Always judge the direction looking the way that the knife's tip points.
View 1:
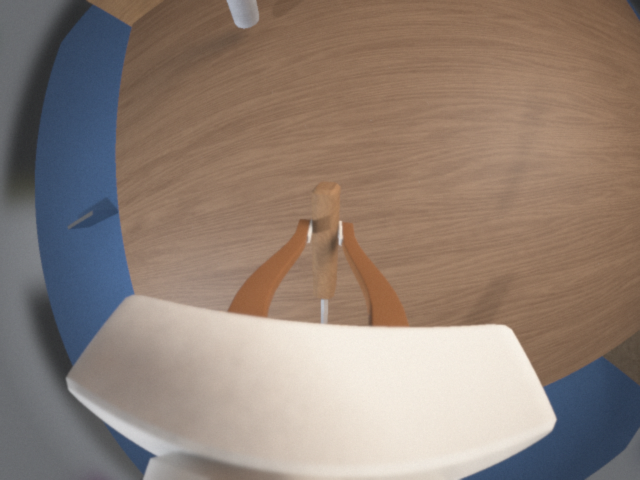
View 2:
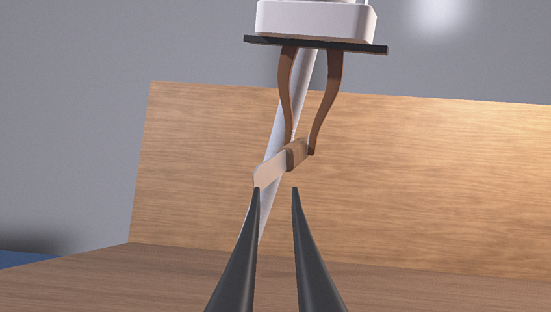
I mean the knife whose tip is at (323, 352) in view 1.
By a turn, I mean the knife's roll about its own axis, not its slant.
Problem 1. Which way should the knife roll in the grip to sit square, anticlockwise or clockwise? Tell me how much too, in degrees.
8.6° anticlockwise
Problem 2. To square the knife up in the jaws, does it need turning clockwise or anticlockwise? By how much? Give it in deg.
8.6° anticlockwise
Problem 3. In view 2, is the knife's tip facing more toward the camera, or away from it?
Toward
